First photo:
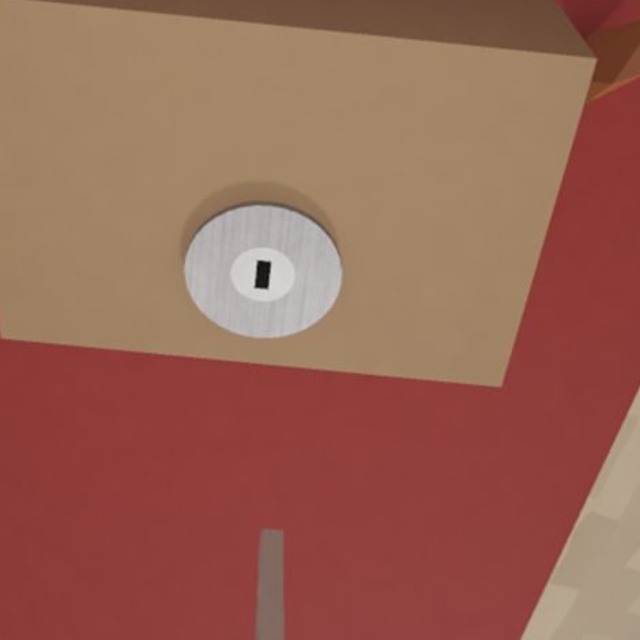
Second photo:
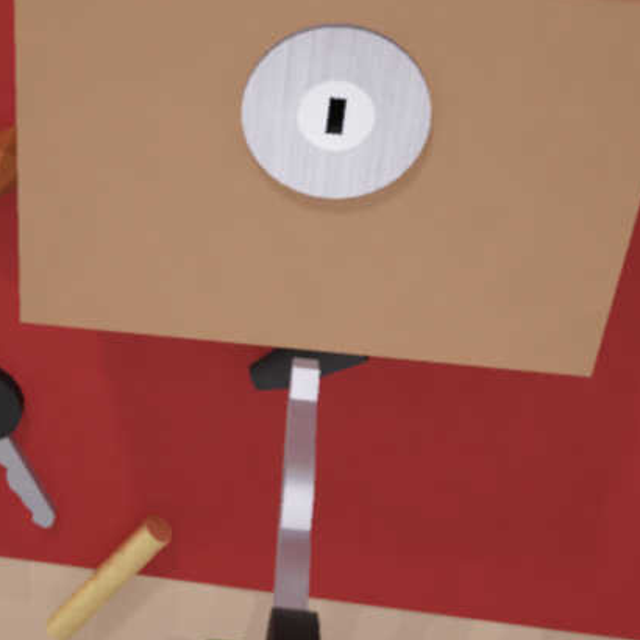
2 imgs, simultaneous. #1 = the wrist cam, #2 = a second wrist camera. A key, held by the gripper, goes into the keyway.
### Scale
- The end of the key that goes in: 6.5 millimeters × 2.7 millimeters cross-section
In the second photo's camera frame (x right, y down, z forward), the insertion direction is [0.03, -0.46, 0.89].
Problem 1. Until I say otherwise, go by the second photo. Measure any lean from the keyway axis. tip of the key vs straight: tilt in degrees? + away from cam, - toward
-10.5°
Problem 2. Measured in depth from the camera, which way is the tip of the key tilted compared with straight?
Toward the camera
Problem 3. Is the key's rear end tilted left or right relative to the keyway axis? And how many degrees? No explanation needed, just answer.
2.0 degrees left
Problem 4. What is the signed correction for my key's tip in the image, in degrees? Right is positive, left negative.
-2.0°
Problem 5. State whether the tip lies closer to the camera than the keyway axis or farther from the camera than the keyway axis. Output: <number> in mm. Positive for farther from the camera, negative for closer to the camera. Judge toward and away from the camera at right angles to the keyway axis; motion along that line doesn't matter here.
-0.6
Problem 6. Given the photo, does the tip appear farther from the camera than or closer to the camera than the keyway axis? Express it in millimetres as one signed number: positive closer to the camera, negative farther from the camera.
0.6
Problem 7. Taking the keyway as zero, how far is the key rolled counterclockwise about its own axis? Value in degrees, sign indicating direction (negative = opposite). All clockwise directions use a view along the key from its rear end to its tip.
-0.7
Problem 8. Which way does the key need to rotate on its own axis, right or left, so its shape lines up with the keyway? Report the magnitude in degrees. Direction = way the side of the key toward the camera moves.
0.7 degrees left
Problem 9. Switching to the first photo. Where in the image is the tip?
(270, 535)
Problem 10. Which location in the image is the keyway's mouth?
(262, 274)
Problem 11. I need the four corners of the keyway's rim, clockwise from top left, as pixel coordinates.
(256, 259), (272, 261), (268, 289), (254, 288)
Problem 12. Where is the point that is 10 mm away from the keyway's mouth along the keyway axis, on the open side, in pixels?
(260, 304)
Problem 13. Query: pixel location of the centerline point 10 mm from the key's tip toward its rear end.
(269, 585)
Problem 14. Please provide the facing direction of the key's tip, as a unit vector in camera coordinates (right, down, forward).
[0.01, -0.38, 0.92]
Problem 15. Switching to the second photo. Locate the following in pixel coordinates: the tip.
(304, 365)
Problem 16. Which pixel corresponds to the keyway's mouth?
(336, 116)
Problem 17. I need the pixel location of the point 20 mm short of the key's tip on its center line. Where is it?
(295, 524)
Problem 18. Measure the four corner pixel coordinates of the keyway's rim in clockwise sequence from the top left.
(329, 96), (347, 98), (342, 135), (324, 133)
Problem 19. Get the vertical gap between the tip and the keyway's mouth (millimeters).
64.8
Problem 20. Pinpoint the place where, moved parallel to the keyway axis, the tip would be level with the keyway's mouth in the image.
(310, 112)
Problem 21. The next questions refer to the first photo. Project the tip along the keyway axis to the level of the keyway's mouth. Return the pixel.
(284, 277)
